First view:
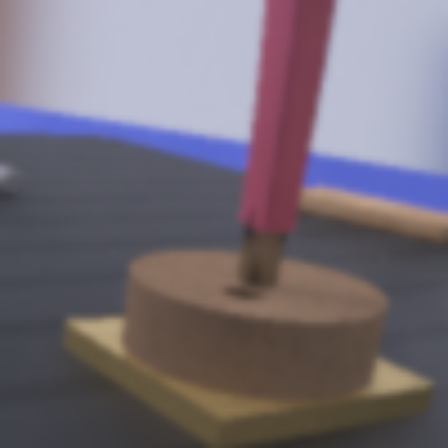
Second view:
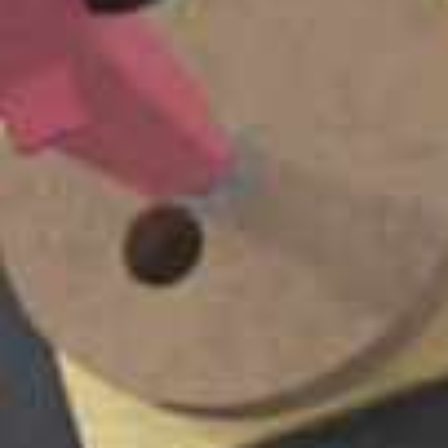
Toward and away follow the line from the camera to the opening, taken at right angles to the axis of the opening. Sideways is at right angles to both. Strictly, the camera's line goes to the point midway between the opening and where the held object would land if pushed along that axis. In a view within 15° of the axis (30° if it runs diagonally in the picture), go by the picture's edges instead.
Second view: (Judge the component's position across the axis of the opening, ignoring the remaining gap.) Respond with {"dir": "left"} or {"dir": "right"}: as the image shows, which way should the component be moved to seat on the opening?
{"dir": "left"}
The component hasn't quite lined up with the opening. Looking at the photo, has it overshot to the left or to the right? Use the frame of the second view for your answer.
It has overshot to the right.
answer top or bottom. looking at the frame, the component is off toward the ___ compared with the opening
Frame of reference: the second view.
top
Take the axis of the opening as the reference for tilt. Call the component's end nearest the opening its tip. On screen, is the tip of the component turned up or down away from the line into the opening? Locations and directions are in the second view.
up
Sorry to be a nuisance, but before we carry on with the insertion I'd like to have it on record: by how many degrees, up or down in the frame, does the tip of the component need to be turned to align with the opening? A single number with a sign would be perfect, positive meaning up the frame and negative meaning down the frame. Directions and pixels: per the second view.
-4°
